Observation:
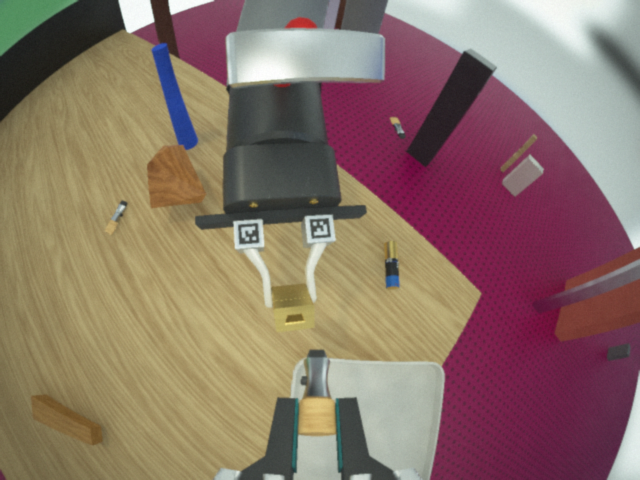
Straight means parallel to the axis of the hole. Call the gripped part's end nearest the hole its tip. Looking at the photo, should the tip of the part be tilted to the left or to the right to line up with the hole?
To the left.
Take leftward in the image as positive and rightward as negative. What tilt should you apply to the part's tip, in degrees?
13°
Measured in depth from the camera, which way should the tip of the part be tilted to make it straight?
Away from the camera
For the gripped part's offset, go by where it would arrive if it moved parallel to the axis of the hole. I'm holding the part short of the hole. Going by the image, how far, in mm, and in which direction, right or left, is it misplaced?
6 mm, right
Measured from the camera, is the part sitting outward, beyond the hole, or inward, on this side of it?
Outward
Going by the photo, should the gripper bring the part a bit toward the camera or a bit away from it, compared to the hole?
A bit toward the camera, 6 mm.
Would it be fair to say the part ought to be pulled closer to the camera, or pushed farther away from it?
pulled
